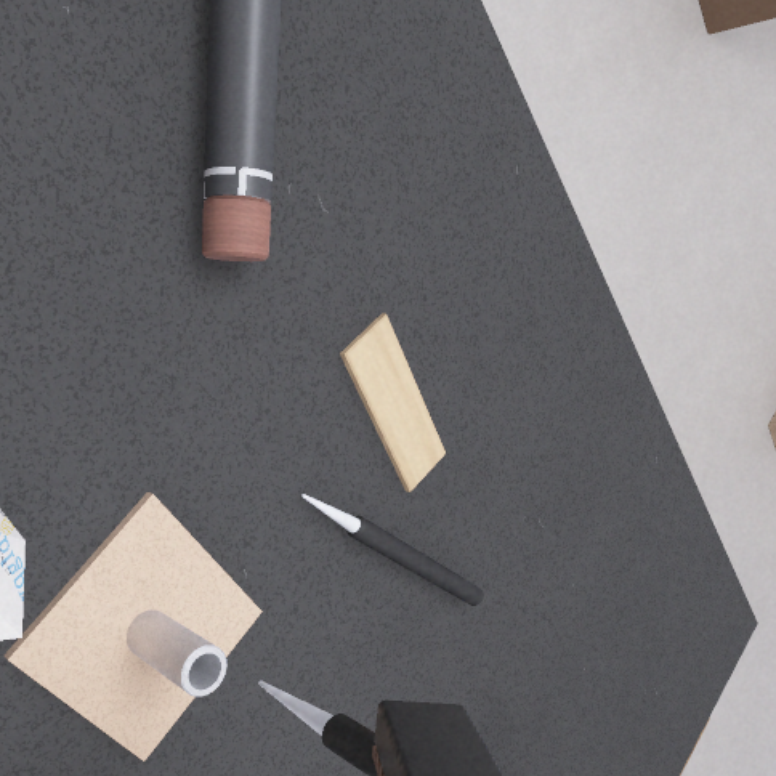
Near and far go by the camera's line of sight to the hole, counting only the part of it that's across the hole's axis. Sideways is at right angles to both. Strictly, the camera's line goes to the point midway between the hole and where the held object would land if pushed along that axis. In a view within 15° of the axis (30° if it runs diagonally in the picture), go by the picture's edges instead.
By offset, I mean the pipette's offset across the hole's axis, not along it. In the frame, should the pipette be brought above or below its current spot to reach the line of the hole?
Below
